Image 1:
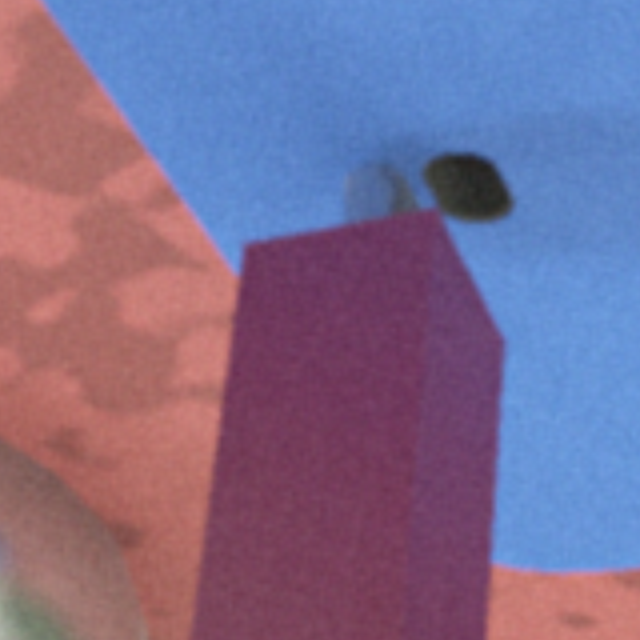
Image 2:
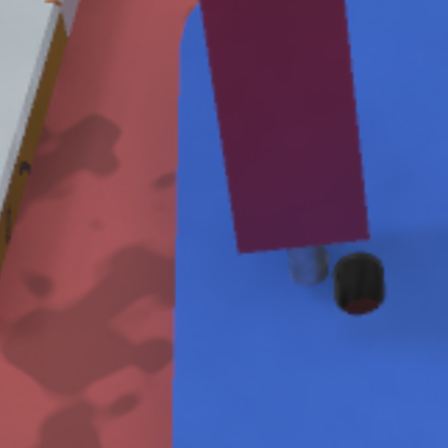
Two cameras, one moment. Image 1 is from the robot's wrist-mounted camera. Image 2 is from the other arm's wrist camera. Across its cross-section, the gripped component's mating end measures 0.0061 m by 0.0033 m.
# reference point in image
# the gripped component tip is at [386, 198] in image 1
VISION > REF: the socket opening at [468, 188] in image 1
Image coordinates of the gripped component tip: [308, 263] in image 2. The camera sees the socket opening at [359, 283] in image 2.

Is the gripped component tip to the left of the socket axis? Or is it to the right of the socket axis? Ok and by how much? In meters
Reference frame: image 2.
0.0040 m left
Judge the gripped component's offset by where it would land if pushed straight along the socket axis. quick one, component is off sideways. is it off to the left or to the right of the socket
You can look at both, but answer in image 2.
to the left
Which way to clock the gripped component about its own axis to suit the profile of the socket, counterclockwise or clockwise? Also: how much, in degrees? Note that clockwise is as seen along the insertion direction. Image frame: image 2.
2.0° clockwise
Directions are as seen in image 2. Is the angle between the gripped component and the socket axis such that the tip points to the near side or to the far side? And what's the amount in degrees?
8.1° to the near side
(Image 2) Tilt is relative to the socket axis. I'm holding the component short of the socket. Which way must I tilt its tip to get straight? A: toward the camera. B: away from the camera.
B
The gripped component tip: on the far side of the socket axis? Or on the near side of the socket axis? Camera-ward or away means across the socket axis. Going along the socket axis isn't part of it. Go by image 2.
far side
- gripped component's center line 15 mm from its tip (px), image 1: [365, 416]
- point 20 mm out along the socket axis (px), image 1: [462, 509]
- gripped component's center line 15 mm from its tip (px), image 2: [291, 126]
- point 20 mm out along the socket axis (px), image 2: [339, 122]
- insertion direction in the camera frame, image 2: [-0.04, 0.69, 0.72]
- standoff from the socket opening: 0.0011 m
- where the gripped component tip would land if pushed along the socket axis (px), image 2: [310, 271]
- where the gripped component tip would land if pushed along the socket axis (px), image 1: [387, 182]
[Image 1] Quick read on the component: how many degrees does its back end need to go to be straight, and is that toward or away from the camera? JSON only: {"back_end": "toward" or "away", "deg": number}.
{"back_end": "away", "deg": 7.7}
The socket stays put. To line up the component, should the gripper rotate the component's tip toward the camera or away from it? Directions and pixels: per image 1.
Rotate the tip 7.7° toward the camera.
